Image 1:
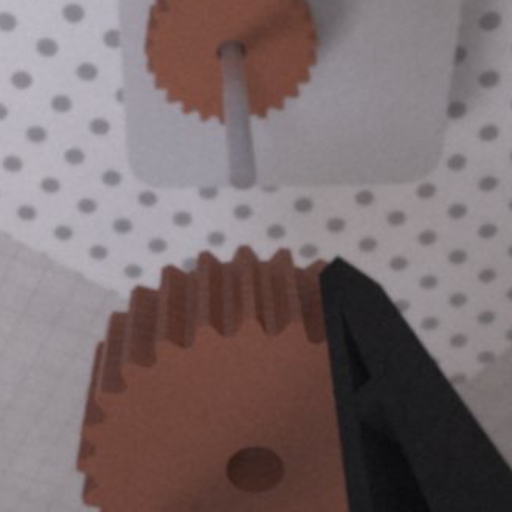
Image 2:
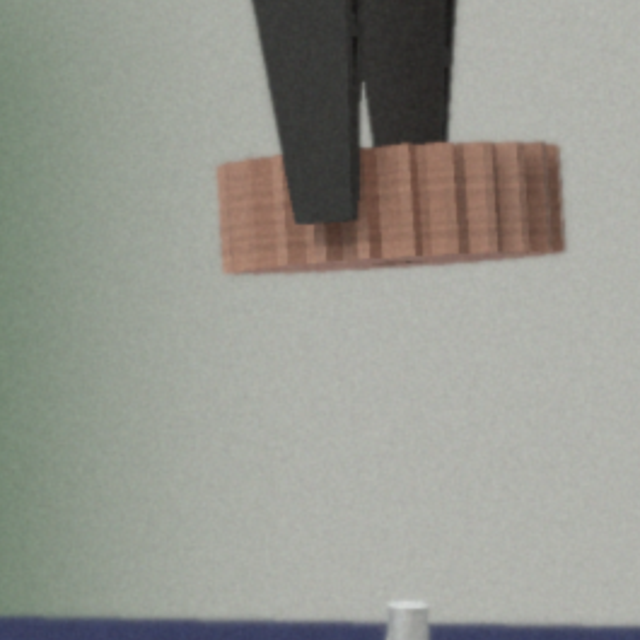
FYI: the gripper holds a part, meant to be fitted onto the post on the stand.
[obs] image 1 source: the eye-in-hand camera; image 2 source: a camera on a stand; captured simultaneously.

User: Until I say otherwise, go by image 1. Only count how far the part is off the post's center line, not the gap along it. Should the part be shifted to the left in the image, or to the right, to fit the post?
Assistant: It should be shifted to the right.
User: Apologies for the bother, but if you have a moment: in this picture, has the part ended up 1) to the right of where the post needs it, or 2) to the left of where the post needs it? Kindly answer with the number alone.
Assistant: 2
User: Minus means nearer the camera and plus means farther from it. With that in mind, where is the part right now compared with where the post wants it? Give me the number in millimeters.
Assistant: -1.6 mm
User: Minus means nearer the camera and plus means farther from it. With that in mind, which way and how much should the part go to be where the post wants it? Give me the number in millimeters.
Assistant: +1.6 mm
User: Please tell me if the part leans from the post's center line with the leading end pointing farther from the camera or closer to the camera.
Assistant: farther
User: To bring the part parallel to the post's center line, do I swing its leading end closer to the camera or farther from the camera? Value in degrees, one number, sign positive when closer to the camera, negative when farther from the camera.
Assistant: 8
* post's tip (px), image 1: (243, 179)
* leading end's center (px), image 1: (248, 381)
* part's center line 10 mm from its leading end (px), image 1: (253, 440)
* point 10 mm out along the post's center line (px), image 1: (246, 213)
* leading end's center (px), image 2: (394, 263)
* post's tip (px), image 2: (408, 604)
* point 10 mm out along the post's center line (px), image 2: (409, 532)
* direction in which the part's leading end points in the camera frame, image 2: [0.06, 1.00, 0.01]
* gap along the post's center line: 0.0469 m
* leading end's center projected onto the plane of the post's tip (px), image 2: (390, 603)
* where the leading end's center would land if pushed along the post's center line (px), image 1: (233, 173)
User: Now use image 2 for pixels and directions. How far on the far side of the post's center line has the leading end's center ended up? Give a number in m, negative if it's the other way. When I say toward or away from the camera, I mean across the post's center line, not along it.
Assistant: 0.0005
